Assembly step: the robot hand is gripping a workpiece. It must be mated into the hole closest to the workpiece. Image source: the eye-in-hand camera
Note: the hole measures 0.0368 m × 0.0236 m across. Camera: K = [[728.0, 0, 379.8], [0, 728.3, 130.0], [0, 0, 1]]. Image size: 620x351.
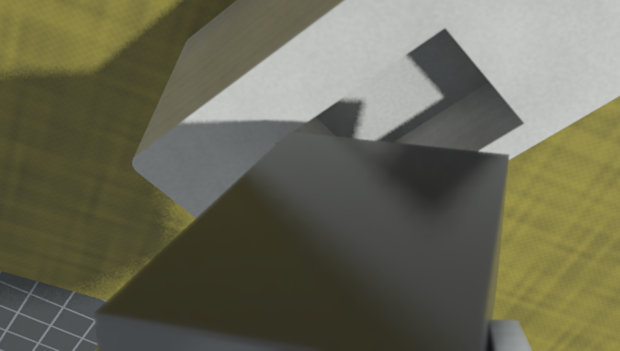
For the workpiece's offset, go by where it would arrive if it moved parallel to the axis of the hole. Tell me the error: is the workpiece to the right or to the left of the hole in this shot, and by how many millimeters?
To the left, 1 millimeter
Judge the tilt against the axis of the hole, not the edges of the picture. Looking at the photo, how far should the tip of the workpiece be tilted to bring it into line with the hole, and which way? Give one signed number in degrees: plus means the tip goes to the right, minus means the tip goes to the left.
-12°
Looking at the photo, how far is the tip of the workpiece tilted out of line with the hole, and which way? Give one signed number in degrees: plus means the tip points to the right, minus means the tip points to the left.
12°
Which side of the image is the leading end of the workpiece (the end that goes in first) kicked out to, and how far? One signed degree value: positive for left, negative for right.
-12°
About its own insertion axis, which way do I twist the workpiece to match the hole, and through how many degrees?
Counterclockwise, through 38 degrees.
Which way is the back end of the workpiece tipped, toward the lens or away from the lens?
Toward the lens
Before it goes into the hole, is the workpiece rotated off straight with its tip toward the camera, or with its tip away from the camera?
It's rotated with its tip away from the camera.
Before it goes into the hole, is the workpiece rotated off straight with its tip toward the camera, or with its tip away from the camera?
It's rotated with its tip away from the camera.
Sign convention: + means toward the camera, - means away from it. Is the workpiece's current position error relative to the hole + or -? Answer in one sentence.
The error is -.
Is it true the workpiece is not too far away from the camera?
No
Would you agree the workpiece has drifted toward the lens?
No
